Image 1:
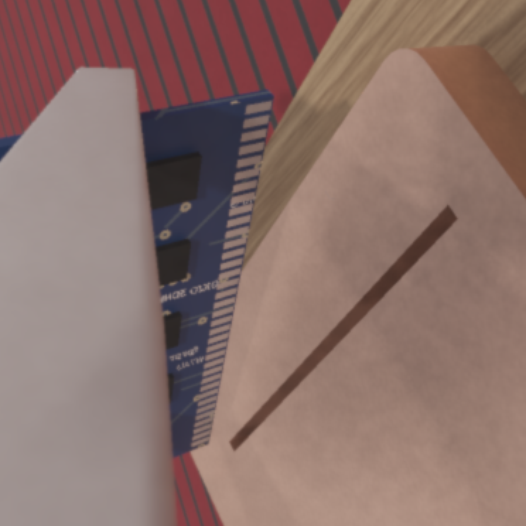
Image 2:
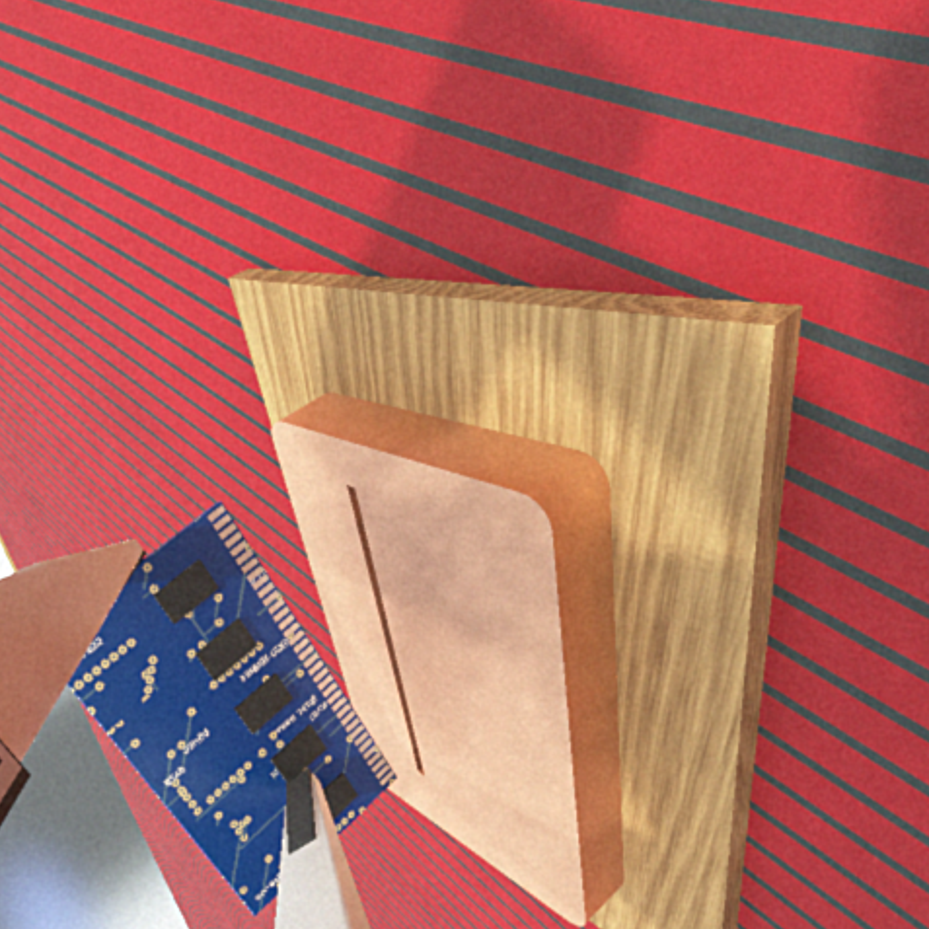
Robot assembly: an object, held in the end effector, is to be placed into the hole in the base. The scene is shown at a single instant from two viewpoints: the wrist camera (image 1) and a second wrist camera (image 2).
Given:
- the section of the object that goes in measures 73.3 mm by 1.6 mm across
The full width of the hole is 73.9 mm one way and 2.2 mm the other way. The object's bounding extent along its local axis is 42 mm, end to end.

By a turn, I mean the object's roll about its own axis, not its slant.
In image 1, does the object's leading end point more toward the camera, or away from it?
away
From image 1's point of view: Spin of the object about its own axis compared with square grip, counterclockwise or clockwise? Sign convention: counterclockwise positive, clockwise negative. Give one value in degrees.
-9
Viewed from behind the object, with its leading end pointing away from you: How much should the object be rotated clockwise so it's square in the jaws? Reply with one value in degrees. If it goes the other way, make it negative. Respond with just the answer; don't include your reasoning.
-9
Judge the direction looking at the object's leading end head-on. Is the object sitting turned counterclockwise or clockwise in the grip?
counterclockwise
